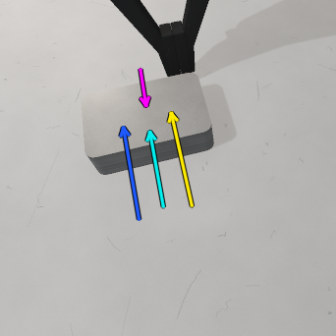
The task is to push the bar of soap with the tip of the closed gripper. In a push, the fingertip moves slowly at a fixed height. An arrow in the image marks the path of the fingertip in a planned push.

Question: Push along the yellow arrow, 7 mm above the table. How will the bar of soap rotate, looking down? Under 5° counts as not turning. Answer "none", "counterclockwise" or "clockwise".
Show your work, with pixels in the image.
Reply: The push goes from (191, 205) to (171, 113).
In the image, it goes mostly up.
The center of mass is at (148, 122).
The push's line passes right of the center of mass.
Pushing up, right of the center of mass, turns it counterclockwise.
Answer: counterclockwise
